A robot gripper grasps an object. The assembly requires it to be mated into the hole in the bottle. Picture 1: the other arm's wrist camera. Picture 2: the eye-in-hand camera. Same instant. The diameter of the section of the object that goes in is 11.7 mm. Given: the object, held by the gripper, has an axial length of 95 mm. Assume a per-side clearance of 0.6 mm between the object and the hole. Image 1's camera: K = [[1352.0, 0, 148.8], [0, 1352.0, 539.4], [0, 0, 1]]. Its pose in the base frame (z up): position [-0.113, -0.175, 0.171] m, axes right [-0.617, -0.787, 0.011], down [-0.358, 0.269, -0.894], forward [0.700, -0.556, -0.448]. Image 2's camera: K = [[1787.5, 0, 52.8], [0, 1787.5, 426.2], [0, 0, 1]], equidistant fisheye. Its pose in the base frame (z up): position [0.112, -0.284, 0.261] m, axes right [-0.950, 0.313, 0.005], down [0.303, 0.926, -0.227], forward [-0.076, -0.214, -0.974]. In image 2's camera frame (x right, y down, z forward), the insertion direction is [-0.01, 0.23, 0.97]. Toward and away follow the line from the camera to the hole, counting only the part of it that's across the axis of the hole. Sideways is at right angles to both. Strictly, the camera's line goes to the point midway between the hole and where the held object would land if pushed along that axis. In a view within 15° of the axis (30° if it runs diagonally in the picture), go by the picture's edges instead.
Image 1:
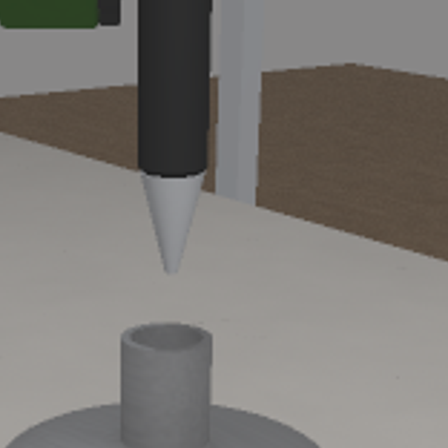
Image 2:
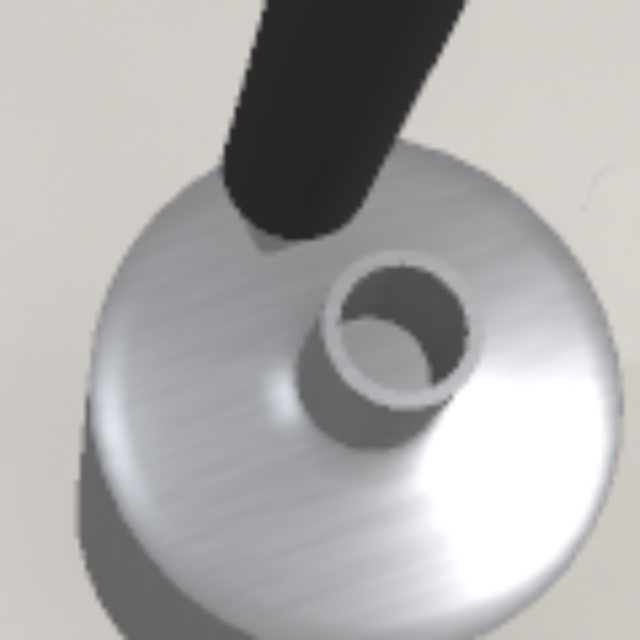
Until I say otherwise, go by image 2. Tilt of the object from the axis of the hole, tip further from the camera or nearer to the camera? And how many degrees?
further, 0.3°
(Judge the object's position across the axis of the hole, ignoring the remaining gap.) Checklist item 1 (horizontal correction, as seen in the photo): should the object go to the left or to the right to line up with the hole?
Right
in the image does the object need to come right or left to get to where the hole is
right
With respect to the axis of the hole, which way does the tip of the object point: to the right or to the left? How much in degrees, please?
left, 0.6°
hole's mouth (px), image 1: (166, 336)
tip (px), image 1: (171, 272)
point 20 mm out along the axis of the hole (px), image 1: (168, 222)
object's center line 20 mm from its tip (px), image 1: (172, 161)
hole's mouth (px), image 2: (404, 328)
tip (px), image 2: (267, 242)
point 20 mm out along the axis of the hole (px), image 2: (448, 263)
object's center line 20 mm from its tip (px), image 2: (297, 166)
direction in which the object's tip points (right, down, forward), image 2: [-0.01, 0.22, 0.98]
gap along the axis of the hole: 7.3 mm
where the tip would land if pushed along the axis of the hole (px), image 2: (258, 266)
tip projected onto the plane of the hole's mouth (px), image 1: (170, 310)
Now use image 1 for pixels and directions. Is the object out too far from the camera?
Yes
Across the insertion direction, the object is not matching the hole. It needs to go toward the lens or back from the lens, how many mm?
Toward the lens, 15.4 mm.
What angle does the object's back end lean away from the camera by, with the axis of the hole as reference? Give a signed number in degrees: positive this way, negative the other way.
-0.5
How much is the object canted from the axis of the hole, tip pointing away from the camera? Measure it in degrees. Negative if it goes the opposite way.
0.5
